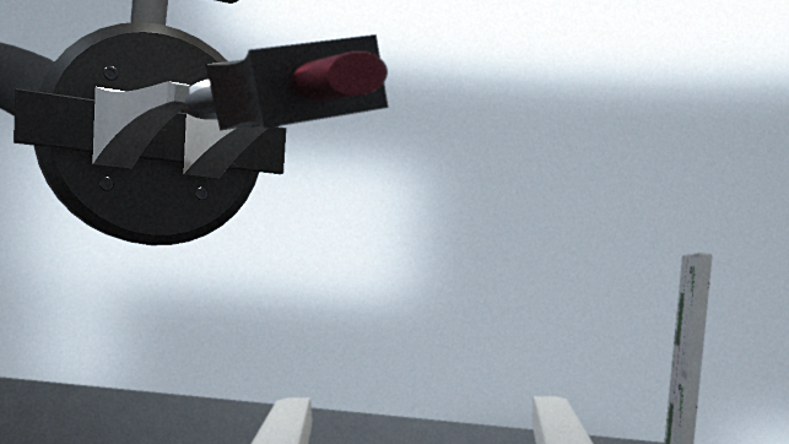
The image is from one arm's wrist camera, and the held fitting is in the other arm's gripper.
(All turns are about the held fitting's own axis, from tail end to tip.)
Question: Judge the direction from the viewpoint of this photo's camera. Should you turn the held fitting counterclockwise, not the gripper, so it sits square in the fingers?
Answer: No
